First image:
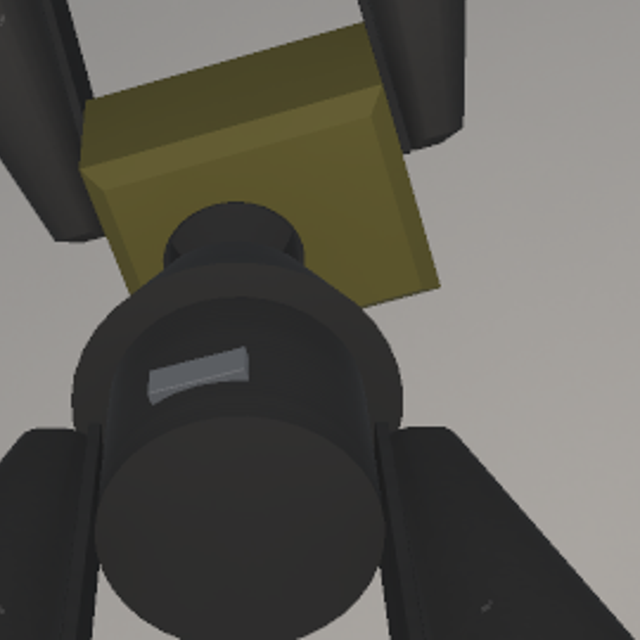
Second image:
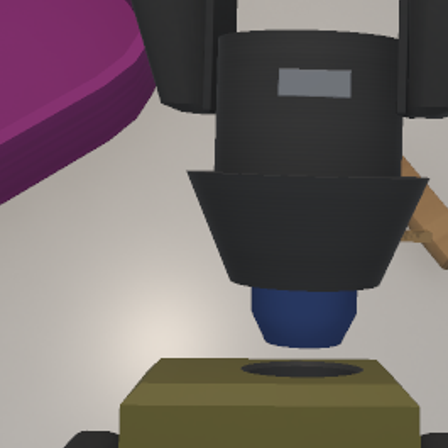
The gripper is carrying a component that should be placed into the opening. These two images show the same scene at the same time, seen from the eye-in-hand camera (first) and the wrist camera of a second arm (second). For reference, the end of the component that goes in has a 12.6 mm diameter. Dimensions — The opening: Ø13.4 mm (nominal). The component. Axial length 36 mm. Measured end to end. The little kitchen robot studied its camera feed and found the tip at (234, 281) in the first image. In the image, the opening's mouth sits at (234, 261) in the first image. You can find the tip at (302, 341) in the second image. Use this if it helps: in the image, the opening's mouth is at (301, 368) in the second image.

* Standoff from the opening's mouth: 3.2 mm
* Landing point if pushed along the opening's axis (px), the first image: (233, 263)
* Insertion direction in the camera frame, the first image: [-0.04, -0.41, 0.91]
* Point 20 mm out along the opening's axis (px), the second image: (302, 198)
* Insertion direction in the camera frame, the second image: [-0.01, 0.99, -0.11]
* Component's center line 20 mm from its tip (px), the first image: (237, 408)
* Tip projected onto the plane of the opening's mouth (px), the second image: (302, 368)
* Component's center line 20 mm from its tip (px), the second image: (307, 172)
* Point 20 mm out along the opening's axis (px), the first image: (244, 394)

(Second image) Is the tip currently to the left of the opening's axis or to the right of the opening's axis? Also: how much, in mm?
Right, 0.1 mm

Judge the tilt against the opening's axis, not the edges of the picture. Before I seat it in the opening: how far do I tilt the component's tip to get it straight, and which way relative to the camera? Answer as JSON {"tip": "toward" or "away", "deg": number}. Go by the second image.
{"tip": "toward", "deg": 4}

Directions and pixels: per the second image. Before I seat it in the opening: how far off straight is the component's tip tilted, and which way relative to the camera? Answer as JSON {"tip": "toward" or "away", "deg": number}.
{"tip": "away", "deg": 4}

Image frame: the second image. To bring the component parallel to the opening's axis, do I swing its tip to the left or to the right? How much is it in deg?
Right, 1 degree

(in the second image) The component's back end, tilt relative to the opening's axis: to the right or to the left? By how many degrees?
Right, 1 degree

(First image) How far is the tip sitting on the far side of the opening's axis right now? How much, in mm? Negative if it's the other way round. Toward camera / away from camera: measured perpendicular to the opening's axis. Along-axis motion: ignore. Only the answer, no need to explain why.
0.1
